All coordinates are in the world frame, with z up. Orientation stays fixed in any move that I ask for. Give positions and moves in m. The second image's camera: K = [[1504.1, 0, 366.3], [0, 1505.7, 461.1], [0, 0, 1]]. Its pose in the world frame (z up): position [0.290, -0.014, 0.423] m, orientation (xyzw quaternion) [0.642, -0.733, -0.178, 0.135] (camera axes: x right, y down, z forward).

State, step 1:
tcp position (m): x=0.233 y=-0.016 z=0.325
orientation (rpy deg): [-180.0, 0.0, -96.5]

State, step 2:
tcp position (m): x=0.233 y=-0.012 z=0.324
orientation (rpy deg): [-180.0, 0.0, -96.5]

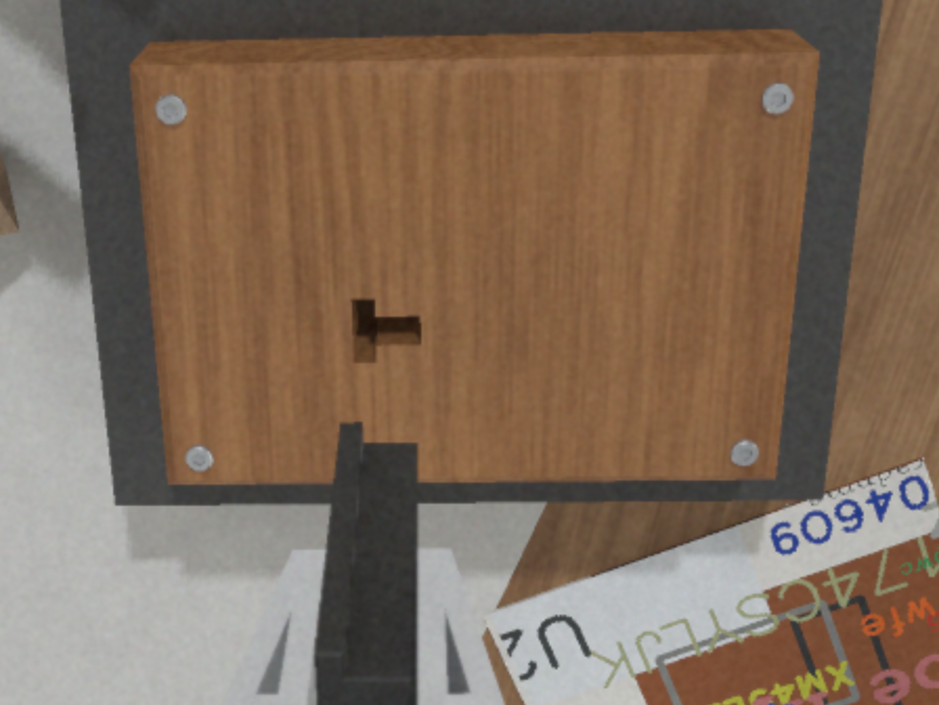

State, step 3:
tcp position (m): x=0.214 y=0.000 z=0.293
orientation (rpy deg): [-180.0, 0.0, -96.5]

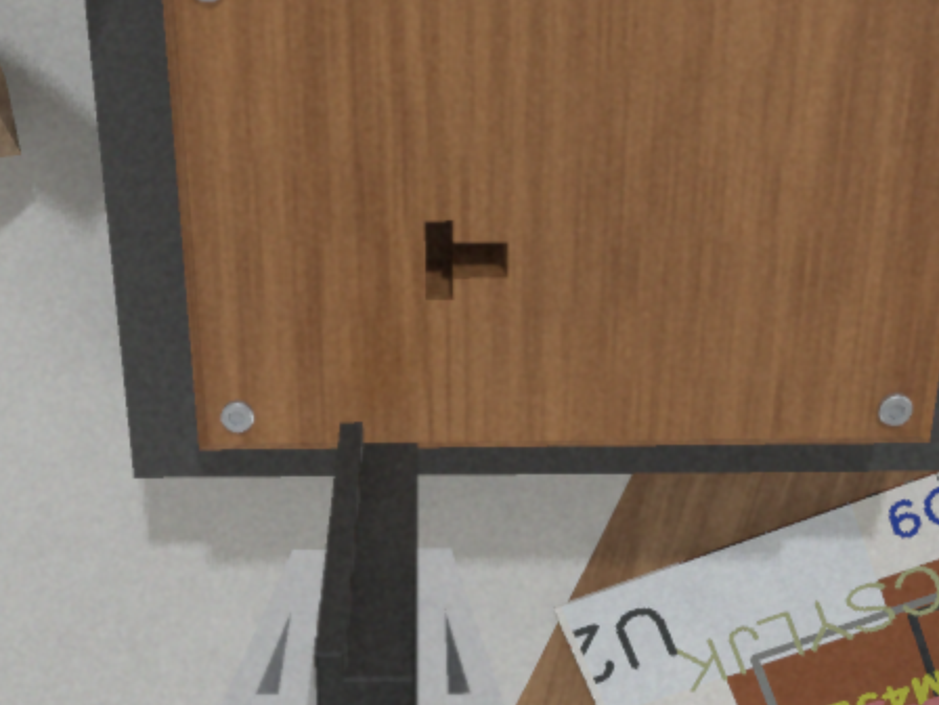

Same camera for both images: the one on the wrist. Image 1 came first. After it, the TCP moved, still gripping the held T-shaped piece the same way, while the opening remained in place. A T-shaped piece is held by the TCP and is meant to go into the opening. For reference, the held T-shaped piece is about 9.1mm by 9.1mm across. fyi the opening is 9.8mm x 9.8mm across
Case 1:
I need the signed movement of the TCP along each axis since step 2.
x=-0.019 y=0.012 z=-0.031

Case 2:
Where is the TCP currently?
x=0.214 y=0.000 z=0.293
